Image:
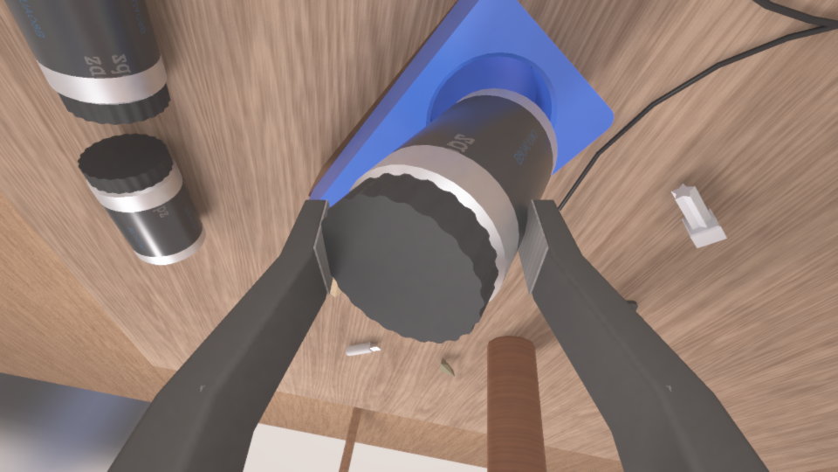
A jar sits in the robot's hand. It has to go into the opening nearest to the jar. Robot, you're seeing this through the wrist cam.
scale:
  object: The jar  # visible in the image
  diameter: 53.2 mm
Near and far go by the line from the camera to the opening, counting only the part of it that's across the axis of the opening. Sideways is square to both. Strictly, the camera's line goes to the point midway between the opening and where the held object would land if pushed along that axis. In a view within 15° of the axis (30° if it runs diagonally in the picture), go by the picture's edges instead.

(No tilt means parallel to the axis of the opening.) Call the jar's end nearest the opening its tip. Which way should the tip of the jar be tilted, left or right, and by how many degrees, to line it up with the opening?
Left, 23 degrees
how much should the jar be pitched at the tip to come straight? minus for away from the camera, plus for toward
+13°
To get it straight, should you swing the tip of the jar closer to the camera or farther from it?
closer
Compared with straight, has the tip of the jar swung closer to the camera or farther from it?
farther
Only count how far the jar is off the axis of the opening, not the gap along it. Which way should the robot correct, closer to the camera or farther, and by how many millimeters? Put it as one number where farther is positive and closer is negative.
-6 mm
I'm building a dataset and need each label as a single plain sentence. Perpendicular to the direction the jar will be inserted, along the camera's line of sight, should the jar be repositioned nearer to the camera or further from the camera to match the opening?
It should be repositioned nearer to the camera.
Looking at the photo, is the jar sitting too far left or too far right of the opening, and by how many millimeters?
Too far left, 2 mm
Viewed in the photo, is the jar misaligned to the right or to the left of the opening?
Left
